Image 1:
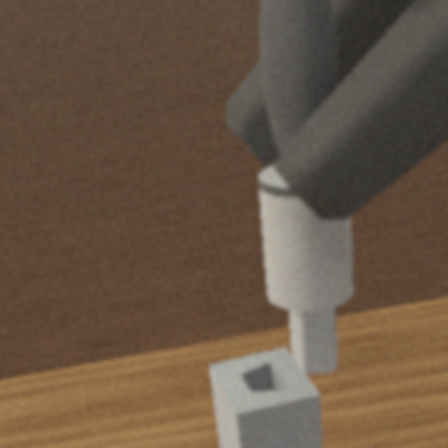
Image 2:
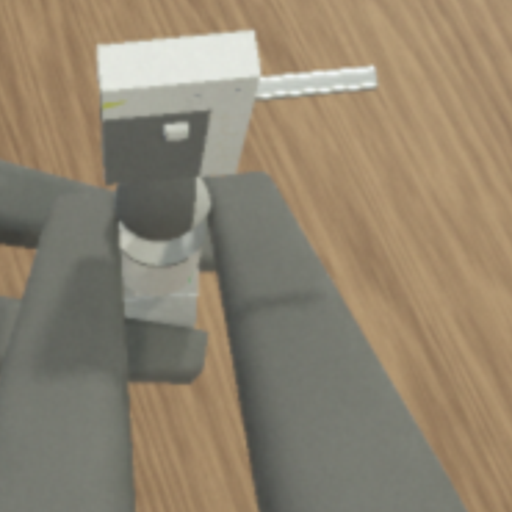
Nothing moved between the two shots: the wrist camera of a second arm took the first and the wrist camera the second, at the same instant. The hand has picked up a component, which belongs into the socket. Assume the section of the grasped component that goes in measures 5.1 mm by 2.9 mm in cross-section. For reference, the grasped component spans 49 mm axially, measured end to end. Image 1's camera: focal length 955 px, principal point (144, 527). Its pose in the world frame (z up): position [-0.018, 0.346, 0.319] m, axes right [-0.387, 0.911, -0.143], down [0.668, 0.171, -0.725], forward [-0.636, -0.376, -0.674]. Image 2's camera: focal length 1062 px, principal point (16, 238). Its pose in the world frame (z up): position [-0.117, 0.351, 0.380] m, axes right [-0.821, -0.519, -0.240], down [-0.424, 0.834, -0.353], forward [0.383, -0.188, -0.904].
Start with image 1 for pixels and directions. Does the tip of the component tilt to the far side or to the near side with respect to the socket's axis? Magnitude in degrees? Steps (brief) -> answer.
Tip at (313, 364)
20 mm back along its center line: (301, 126)
If it were straight, that would be at (299, 130)
The difference has a component of 4.0 px to the far side
At about 3.75 px/mm, that's 4.0 / 3.75 = 1.1 mm
Its rear end leans asin(1.1 / 20) = 3° that way, so its tip points to the near side
Final answer: near side, 3°

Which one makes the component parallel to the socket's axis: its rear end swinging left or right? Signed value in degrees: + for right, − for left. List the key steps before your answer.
Tip at (313, 364)
20 mm back along its center line: (301, 126)
If it were straight, that would be at (299, 130)
The difference has a component of 2.5 px right
At about 13.38 px/mm, that's 2.5 / 13.38 = 0.2 mm
Its rear end leans asin(0.2 / 20) = 1° that way, so its tip points left
Final answer: -1

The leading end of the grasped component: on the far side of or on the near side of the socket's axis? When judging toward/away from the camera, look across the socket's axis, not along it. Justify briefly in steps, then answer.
Image 1: tip at (313, 364), socket at (262, 379)
Image 2: tip at (155, 283), socket at (151, 244)
Let g be the gap along the axis, d the offset away from image 1's camera, and s the offset to the right in image 1
s ≈ 4.5 mm
In image 1 it looks 0.8 mm out along the axis: 0.88 g + 0.48 d - 0.01 s = 0.8
In image 2 it looks 0.1 mm across the axis (right is positive): 0.97 d - 0.24 s = 0.1
Solving: g = 0.3 mm, d = 1.2 mm
Final answer: far side

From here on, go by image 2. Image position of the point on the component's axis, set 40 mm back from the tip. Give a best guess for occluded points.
(171, 119)

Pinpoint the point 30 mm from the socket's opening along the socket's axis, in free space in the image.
(143, 118)

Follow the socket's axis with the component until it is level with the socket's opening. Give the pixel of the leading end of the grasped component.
(155, 284)

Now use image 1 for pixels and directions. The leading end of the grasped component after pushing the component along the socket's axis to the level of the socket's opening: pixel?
(313, 367)

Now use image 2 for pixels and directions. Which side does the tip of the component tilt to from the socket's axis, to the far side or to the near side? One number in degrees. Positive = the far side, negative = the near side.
1

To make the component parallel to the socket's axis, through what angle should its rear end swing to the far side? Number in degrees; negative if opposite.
1
